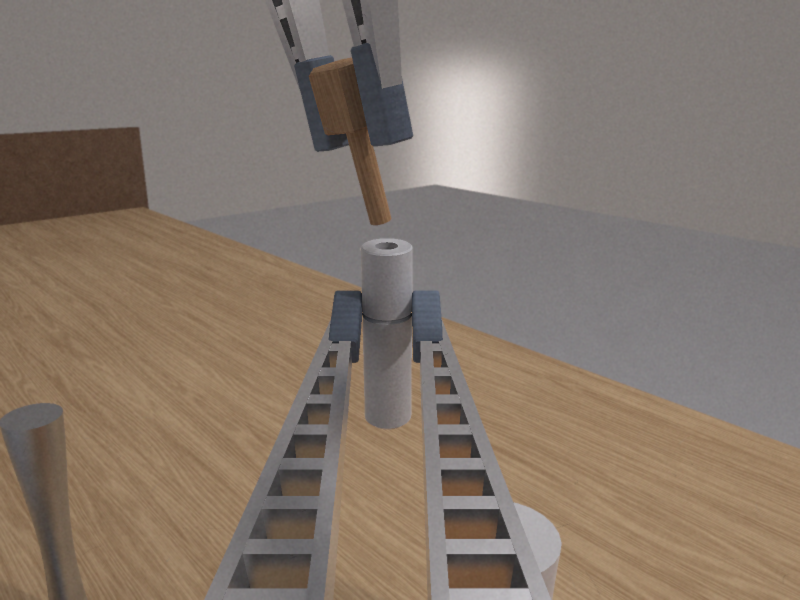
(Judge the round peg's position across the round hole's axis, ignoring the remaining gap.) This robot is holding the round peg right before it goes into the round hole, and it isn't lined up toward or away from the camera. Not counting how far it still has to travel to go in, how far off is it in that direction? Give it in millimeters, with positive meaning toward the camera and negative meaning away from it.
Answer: +2 mm

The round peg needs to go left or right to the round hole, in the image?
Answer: Right

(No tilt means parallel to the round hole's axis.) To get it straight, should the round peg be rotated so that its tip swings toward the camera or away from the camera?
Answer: Toward the camera

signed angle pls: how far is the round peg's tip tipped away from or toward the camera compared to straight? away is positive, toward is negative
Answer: +3.9°

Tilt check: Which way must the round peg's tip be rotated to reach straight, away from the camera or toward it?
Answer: The tip must be rotated 3.9° toward the camera.

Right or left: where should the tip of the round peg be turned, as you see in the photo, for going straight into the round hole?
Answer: left

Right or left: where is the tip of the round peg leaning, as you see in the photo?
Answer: right
